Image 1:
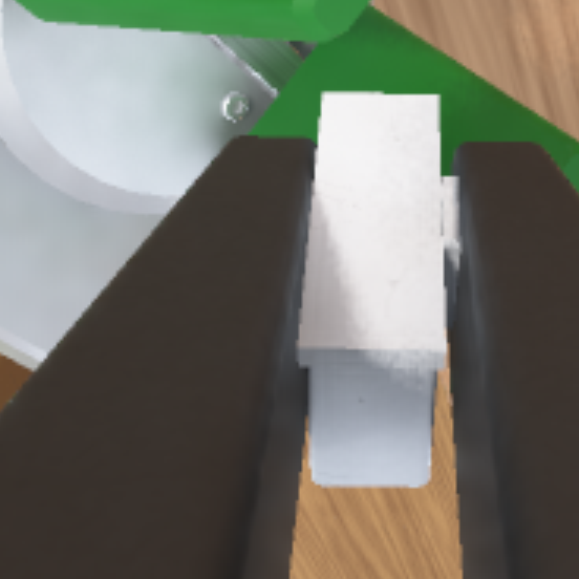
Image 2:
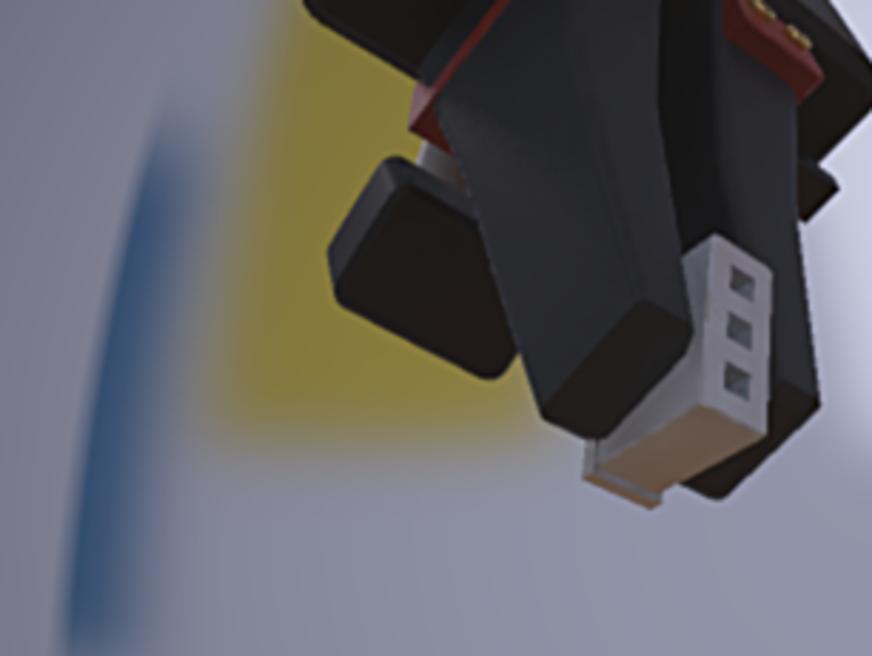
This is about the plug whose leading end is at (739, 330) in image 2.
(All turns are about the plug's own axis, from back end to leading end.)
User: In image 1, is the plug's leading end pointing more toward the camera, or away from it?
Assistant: away
